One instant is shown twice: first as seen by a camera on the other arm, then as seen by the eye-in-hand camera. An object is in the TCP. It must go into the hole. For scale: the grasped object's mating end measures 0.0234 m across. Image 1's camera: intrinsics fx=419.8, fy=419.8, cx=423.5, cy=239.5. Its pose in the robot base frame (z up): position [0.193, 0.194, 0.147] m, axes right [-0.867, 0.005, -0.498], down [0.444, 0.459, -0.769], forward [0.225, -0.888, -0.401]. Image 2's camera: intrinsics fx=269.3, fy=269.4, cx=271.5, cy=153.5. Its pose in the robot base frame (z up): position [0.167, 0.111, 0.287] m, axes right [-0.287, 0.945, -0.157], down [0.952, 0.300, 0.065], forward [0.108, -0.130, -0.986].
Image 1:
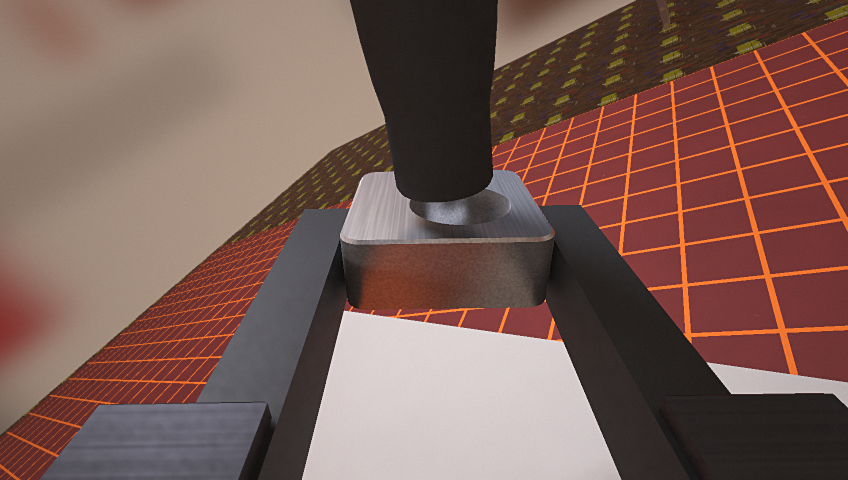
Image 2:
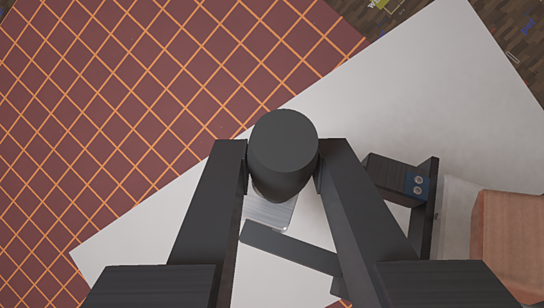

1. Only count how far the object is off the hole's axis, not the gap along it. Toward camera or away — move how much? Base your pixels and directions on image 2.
5.9 mm away from the camera.

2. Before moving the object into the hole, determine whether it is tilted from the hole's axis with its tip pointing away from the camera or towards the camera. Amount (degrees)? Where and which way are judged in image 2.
Away, 7°

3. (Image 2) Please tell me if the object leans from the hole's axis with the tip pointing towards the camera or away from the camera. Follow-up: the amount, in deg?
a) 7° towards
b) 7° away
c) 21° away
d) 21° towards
b

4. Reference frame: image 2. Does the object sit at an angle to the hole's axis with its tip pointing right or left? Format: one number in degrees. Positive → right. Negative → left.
-1
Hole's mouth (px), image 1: (459, 203)
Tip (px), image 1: (444, 182)
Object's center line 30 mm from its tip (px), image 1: (429, 48)
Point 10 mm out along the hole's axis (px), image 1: (460, 166)
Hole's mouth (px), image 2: (270, 180)
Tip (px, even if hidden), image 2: (277, 185)
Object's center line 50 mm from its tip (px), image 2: (280, 167)
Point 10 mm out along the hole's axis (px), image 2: (270, 176)
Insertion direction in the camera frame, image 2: [0.00, 0.41, 0.91]
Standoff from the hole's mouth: 8.0 mm
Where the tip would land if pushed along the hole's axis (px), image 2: (277, 189)
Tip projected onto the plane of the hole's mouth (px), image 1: (444, 212)
